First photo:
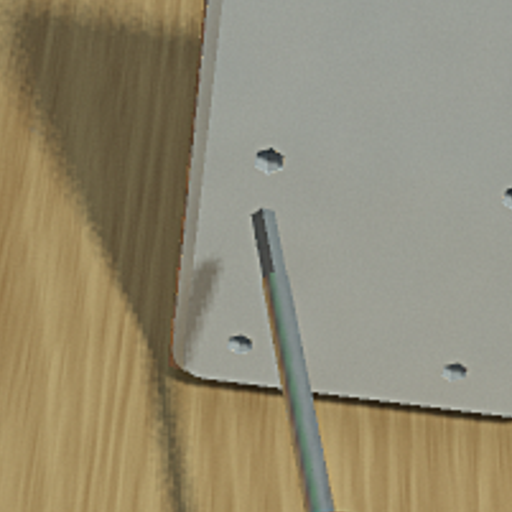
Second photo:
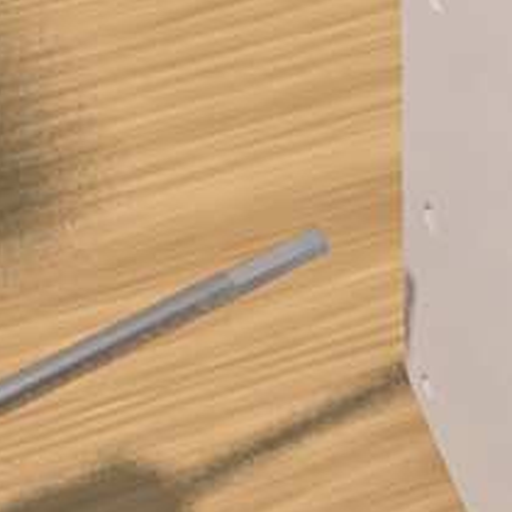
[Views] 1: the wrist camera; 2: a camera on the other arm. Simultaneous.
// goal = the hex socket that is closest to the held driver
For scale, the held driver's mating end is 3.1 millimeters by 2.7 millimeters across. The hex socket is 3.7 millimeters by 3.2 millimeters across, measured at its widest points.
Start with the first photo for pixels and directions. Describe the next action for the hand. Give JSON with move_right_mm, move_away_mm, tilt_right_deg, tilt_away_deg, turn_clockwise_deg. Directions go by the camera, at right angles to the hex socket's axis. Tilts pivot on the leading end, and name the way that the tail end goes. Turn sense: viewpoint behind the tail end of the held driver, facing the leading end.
{"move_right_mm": 0.4, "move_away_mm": 1.1, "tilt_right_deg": -10, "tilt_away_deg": -3, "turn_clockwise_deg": 12}
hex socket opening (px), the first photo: (269, 161)
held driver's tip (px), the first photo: (263, 216)
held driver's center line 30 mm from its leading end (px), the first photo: (303, 423)
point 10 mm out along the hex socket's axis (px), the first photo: (266, 218)
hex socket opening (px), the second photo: (429, 217)
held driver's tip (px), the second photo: (322, 238)
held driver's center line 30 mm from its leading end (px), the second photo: (38, 379)
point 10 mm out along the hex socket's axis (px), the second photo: (333, 246)
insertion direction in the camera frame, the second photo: [0.93, -0.29, 0.23]
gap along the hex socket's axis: 10.9 mm
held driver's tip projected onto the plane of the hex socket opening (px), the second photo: (428, 207)
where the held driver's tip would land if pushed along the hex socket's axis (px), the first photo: (266, 153)
